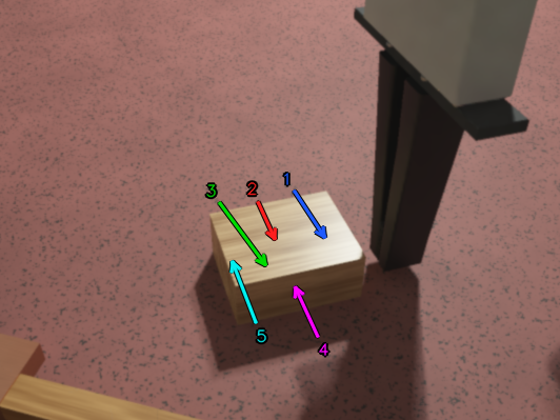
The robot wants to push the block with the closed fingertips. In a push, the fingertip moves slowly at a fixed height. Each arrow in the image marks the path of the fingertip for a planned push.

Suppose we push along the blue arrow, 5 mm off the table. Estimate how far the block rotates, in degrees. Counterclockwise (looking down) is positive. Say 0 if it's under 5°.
-22

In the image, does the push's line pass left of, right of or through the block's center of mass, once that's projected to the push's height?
Right of it

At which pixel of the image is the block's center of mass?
(284, 254)

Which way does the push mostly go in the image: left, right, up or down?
down

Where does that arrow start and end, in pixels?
From (294, 191) to (324, 236)
